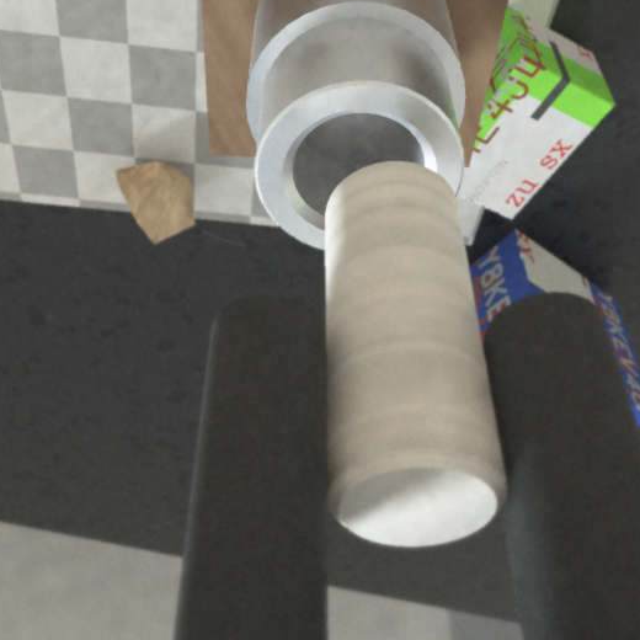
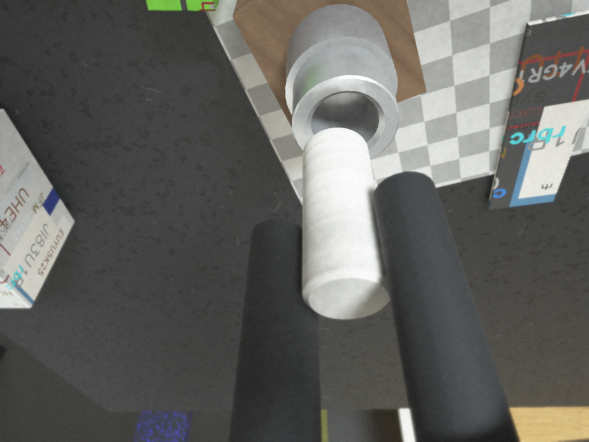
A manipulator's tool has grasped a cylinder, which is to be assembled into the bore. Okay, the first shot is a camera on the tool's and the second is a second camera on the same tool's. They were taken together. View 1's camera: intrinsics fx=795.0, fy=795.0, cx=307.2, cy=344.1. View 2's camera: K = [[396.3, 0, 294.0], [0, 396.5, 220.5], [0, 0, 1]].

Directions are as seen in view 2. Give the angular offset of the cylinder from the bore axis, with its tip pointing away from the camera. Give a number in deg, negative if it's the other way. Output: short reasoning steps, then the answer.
If it were straight, the cylinder would be seen about 39° from end-on
It's seen about 38° from end-on
Its rear end leans 39 - 38 = 1° closer to the camera, so its tip points farther from the camera
So: 1

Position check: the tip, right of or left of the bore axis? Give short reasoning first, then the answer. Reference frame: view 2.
Tip at [334, 152], bore at [345, 126]
Gap along the axis ≈ 7.4 mm
Pushed straight in, it lands at [333, 134]
Its miss has a component of 12.7 px left
Scale that way ≈ 4.04 px/mm
Offset = 12.7 / 4.04 = 3.1 mm
So: Left

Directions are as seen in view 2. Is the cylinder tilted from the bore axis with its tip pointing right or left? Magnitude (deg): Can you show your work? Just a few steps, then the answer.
Tip at [334, 152]
30 mm back along its center line: [343, 251]
If it were straight, that would be at [344, 252]
The difference has a component of 0.1 px left
At about 5.33 px/mm, that's 0.1 / 5.33 = 0.0 mm
Its rear end leans asin(0.0 / 30) = 0° that way
So: 0 degrees

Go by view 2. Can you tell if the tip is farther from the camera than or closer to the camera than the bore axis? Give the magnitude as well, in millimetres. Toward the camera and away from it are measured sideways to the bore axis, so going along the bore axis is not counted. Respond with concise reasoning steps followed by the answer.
View 2: tip at [334, 152], bore at [345, 126]
View 1: tip at [390, 210], bore at [358, 177]
Let g be the gap along the axis, d the offset away from view 2's camera, and s the offset to the right in view 2
s ≈ -3.2 mm
In view 2 it looks 5.7 mm out along the axis: 0.58 g + 0.81 d + 0.02 s = 5.7
In view 1 it looks 4.1 mm out along the axis: 0.59 g - 0.75 d - 0.3 s = 4.1
Solving: g = 7.5 mm, d = 1.7 mm
So: Farther, 1.7 mm

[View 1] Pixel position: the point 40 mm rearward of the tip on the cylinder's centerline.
[416, 506]

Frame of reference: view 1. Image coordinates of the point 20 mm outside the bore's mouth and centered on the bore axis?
[364, 287]

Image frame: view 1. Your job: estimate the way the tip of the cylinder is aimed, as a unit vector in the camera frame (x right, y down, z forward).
[0.01, -0.75, 0.66]

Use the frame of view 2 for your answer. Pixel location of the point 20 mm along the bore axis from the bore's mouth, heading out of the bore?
[352, 181]

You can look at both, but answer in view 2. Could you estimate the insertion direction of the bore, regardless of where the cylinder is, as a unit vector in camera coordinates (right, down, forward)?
[0.01, -0.75, 0.67]

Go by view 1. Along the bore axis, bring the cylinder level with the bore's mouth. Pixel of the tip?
[387, 172]
